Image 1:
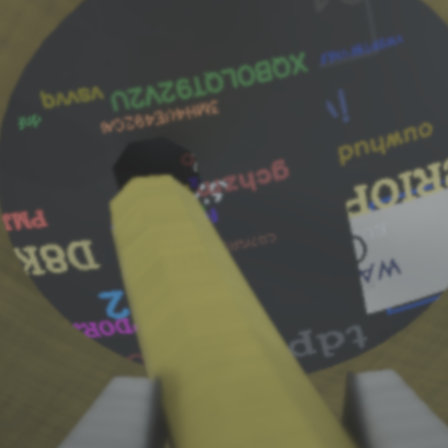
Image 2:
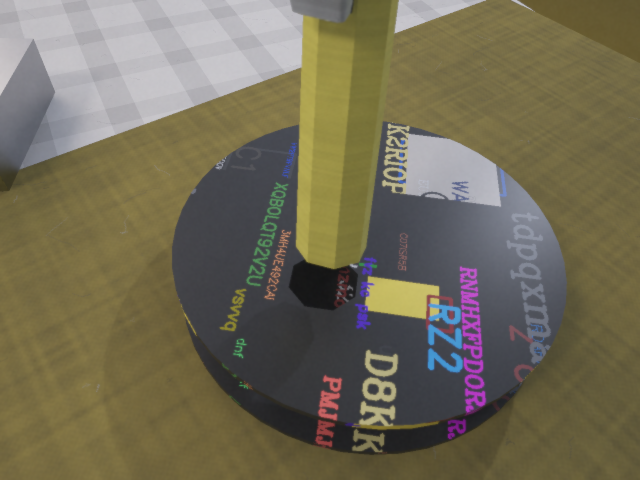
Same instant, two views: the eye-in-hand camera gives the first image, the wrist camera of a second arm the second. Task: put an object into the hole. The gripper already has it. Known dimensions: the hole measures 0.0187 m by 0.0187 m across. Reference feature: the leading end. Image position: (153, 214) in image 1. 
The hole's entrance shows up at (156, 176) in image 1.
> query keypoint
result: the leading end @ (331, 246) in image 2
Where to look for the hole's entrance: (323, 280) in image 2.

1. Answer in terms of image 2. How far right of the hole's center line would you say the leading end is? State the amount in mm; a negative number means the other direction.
1
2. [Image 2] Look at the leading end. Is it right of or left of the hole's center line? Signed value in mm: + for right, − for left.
1
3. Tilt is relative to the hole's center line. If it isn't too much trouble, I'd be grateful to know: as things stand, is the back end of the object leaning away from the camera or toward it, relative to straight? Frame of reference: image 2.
Away
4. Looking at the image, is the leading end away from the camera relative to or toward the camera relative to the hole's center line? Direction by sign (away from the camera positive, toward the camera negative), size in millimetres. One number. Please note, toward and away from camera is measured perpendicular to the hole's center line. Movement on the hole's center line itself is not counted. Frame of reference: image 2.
0
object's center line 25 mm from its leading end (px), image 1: (177, 275)
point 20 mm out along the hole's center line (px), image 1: (150, 221)
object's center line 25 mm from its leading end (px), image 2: (338, 159)
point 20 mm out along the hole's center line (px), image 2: (327, 233)
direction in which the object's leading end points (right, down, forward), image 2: [-0.05, 0.80, 0.60]
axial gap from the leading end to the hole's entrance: 15 mm
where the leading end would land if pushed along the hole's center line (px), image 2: (328, 281)
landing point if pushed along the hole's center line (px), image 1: (158, 181)
